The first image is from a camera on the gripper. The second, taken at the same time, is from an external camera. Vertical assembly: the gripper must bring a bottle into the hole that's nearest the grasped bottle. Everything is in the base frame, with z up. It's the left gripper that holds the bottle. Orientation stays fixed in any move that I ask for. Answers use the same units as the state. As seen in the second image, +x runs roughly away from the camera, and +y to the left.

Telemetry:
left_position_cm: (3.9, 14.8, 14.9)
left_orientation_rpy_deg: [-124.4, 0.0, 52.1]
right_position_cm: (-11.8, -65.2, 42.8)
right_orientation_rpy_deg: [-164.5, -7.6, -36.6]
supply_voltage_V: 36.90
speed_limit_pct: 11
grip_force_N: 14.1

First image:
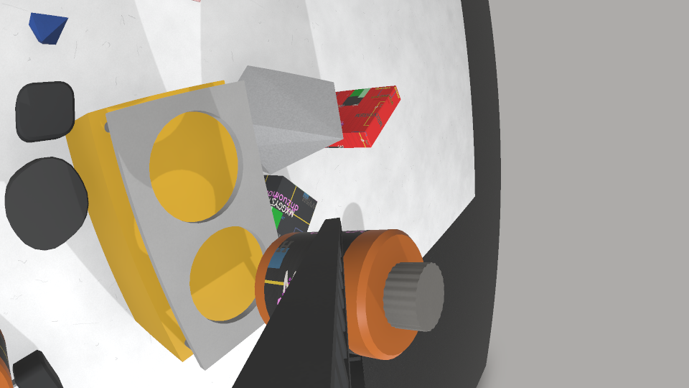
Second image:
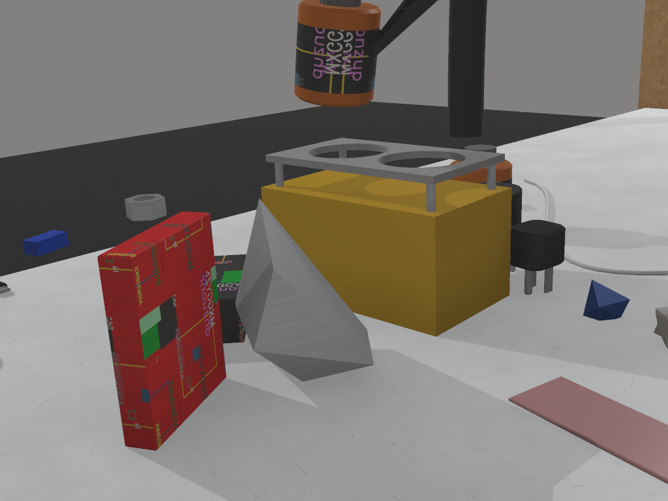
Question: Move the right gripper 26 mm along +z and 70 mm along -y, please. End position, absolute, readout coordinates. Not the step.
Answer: (-11.8, -72.2, 45.4)
